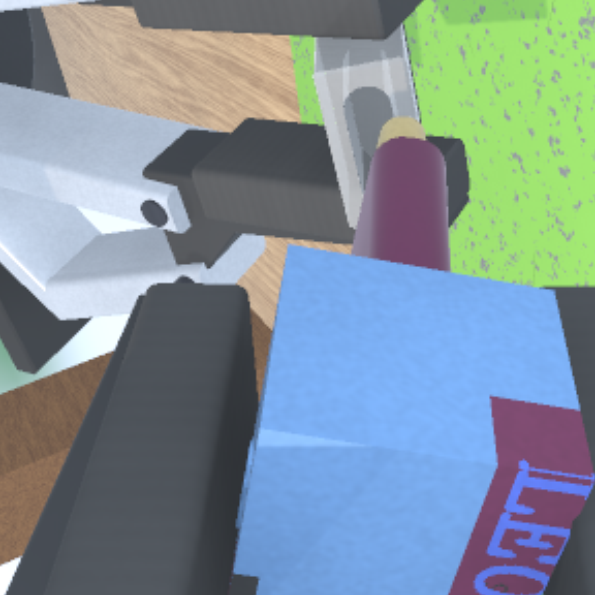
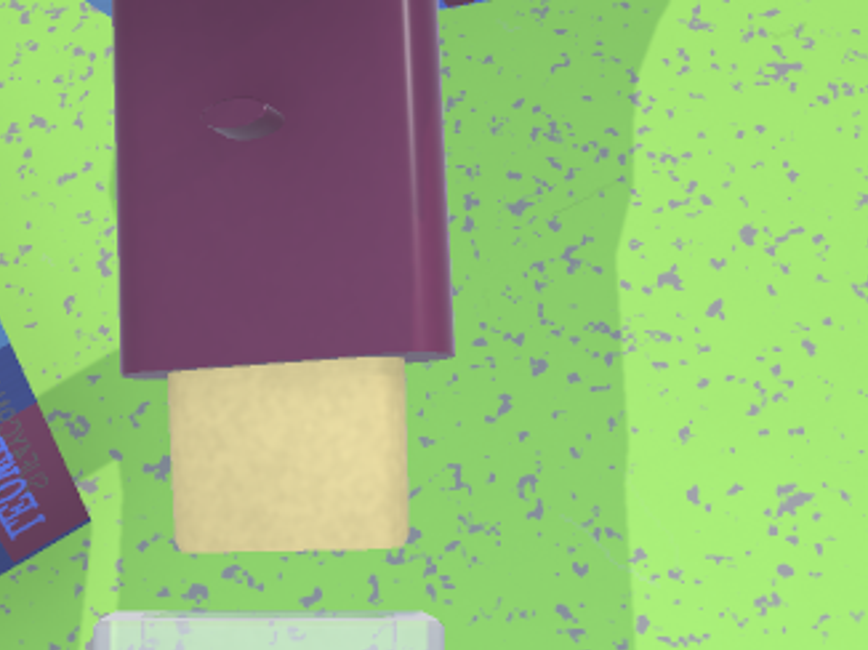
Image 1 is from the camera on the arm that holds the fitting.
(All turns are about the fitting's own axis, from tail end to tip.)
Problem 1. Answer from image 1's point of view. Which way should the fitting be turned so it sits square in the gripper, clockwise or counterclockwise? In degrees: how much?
counterclockwise, 11°
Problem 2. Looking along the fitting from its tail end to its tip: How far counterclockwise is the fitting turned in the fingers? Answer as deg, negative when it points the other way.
-11
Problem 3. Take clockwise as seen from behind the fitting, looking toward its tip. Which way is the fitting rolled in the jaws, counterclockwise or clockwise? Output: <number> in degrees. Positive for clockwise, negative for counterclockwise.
11
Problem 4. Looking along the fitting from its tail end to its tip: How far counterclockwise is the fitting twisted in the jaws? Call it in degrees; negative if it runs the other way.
-11
